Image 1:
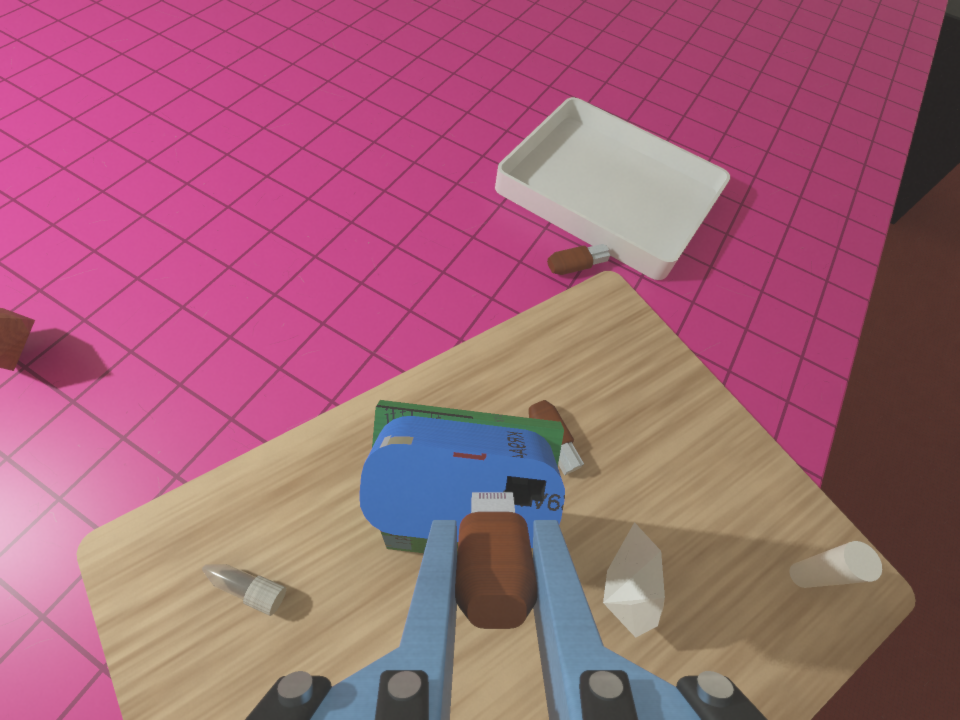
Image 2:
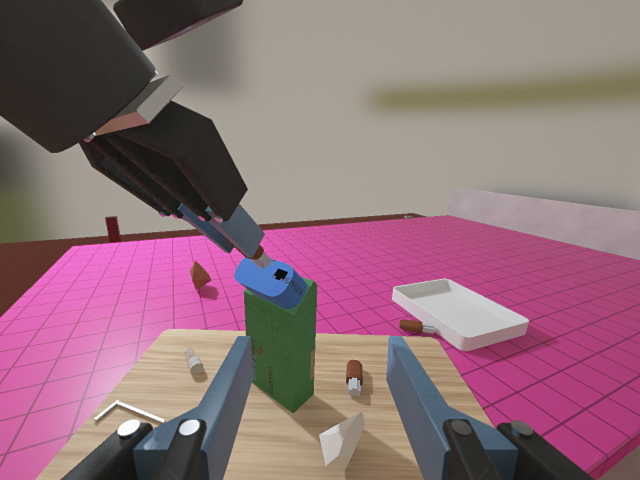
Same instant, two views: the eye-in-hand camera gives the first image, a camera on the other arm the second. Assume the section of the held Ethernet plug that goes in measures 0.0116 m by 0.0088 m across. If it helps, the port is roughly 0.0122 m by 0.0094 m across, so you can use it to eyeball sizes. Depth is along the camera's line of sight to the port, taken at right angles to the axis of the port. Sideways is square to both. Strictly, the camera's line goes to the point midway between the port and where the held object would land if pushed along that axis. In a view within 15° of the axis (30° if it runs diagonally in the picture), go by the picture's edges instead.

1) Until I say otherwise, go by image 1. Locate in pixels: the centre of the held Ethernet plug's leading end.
(492, 502)
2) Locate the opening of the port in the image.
(525, 488)
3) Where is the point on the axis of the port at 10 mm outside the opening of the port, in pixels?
(528, 504)
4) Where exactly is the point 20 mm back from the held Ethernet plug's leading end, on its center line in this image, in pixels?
(494, 542)
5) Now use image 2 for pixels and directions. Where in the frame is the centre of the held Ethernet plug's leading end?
(264, 262)
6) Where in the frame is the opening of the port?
(280, 273)
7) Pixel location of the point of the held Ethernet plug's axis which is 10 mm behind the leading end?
(258, 256)
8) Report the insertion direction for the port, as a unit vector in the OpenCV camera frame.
[0.41, 0.55, 0.72]
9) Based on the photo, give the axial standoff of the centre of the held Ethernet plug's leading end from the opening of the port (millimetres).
12
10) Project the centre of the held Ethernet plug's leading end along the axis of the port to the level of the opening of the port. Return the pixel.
(272, 270)
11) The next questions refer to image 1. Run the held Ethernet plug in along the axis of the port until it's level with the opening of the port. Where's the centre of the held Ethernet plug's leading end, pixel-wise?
(491, 483)
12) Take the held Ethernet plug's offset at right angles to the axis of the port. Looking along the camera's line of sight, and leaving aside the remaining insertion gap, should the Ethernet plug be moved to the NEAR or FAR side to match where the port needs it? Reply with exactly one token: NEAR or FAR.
FAR
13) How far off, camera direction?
3 mm too close to the camera.
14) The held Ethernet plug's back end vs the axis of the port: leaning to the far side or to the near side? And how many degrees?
0°
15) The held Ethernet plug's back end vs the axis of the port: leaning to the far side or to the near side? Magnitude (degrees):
0°
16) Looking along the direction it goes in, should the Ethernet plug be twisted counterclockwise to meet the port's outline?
No.
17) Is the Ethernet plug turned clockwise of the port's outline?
No.
